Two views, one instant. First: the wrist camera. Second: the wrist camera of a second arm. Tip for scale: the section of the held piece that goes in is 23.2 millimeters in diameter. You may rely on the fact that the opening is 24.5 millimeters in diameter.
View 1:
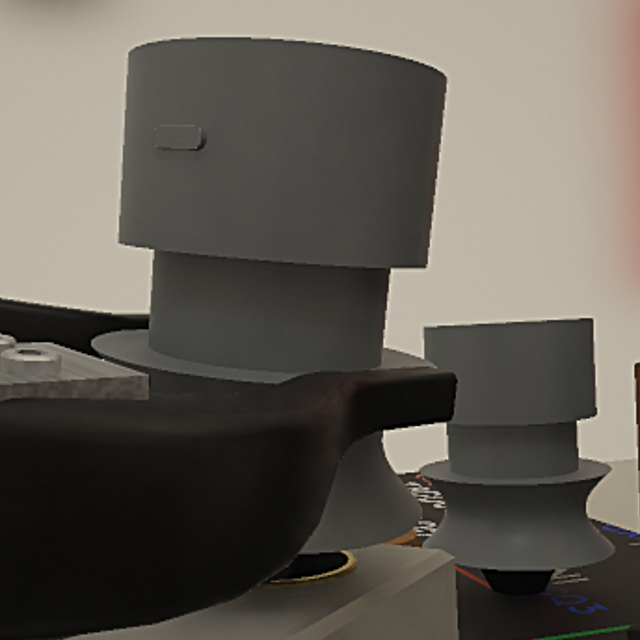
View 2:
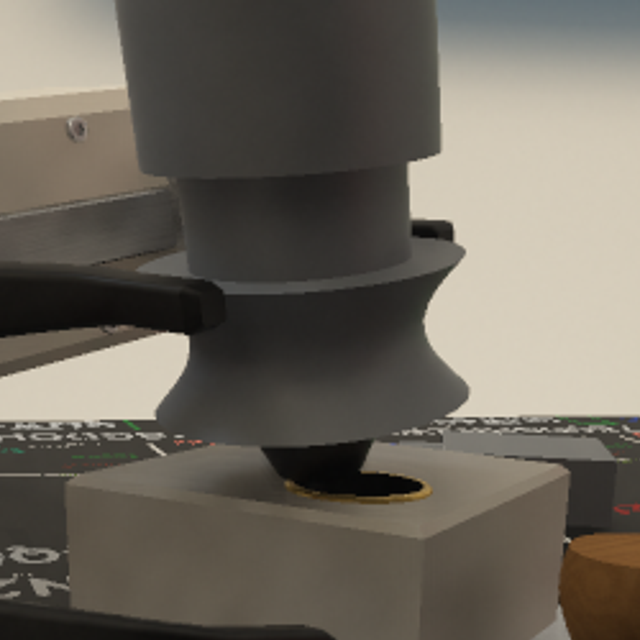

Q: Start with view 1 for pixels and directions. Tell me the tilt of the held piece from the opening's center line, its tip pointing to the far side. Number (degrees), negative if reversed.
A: 7
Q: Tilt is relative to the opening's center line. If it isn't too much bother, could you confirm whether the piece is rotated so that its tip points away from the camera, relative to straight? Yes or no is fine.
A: Yes
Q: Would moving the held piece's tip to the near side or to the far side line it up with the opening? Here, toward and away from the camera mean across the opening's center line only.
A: far side
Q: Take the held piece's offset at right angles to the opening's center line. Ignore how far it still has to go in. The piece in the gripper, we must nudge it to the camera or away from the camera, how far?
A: Away from the camera, 6.7 mm.
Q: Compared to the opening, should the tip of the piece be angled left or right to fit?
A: Right.
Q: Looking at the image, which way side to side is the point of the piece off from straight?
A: Left
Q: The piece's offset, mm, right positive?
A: -6.1 mm
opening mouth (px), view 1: (281, 561)
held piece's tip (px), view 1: (247, 563)
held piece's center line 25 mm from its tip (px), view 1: (258, 425)
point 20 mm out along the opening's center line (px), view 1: (275, 452)
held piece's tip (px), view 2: (319, 467)
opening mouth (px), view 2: (359, 483)
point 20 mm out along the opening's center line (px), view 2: (362, 373)
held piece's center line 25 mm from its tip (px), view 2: (307, 334)
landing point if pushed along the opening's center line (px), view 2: (319, 476)
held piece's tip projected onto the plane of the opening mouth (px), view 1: (248, 572)
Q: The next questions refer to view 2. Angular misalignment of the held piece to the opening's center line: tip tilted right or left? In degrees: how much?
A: 6° right
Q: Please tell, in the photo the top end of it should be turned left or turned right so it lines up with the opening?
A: right
